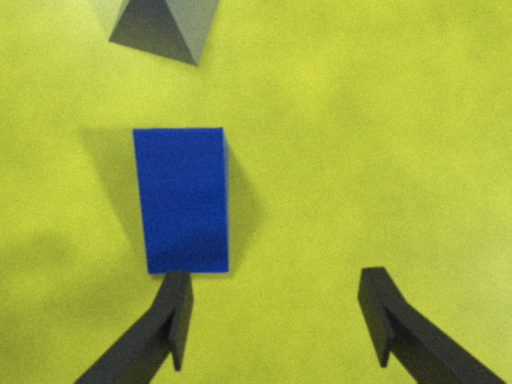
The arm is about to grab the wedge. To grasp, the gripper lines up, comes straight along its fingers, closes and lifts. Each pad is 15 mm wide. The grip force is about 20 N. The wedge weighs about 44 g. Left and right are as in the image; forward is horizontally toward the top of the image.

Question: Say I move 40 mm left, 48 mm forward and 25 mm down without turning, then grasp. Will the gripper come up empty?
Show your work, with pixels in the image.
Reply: Open fingertips: (115, 169) and (251, 166)
Their height above the table: 32 mm
Way in: clear.
Between the pads: nothing. They close 6 mm short of it.
Answer: Yes

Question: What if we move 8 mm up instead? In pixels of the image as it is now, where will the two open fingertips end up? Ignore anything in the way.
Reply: (188, 288) and (364, 285)

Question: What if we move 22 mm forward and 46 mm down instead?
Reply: (209, 227) and (332, 224)

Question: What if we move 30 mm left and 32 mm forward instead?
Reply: (115, 197) and (277, 194)

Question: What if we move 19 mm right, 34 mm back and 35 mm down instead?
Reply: (246, 352) and (382, 350)

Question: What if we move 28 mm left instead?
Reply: (116, 285) and (282, 282)

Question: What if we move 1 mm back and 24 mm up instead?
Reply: (179, 300) and (380, 296)
